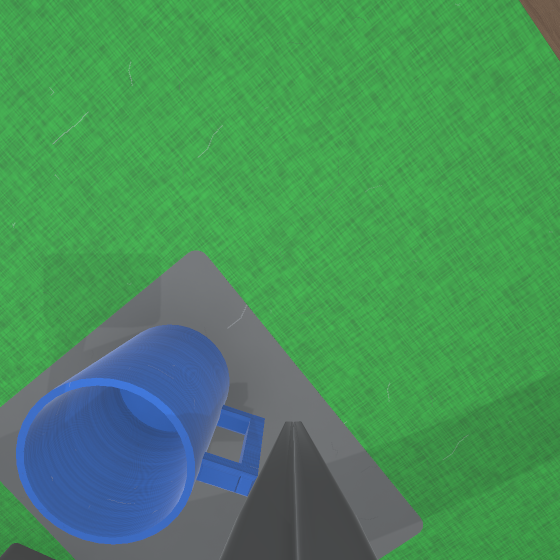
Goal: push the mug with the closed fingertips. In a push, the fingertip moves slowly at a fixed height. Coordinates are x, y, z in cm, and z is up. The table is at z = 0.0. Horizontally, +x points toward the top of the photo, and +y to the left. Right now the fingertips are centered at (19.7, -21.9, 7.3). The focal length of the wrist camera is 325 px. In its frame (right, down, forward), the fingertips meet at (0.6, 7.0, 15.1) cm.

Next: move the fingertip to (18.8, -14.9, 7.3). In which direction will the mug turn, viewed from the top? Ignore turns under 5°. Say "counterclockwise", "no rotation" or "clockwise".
no rotation
